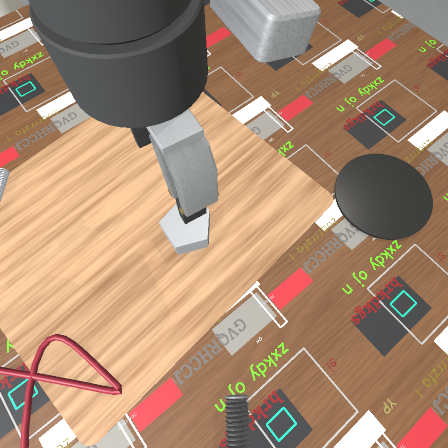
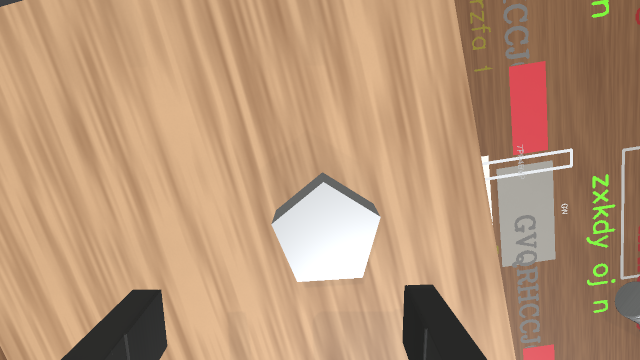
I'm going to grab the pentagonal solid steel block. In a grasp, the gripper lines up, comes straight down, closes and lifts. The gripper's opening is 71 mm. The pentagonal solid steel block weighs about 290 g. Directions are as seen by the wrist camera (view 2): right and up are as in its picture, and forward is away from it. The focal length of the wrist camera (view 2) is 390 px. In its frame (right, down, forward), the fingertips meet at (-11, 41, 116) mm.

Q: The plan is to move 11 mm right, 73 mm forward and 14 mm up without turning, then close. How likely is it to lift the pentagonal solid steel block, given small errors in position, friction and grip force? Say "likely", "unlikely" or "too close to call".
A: likely

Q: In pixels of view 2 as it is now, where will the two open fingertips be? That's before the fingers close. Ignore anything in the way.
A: (248, 236) and (394, 234)

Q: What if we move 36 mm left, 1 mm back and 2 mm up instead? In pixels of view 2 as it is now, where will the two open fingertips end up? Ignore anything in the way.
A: (42, 313) and (282, 309)

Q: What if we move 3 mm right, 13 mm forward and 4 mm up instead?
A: (188, 291) and (402, 287)
